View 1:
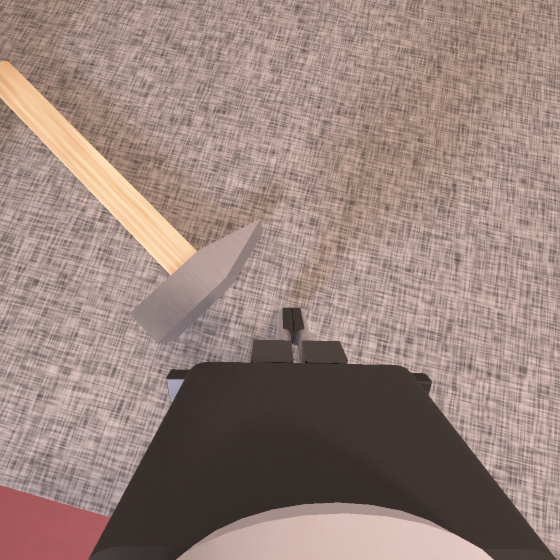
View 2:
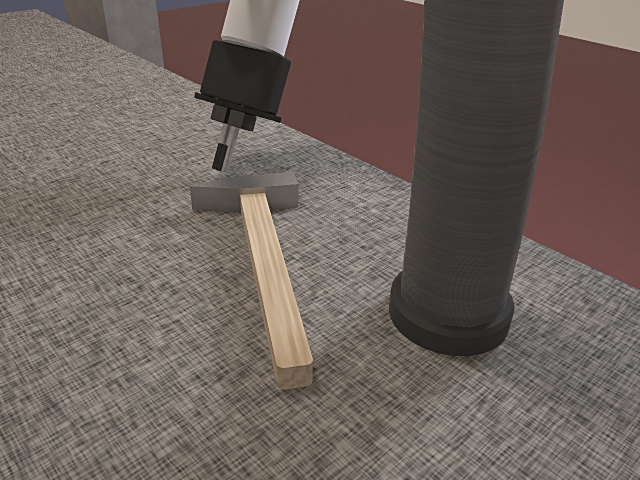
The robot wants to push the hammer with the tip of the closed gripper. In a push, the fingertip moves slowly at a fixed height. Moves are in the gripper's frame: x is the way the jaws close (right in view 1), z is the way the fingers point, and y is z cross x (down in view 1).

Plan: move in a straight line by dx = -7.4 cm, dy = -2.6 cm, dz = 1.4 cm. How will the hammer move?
It slides along with almost no turn.
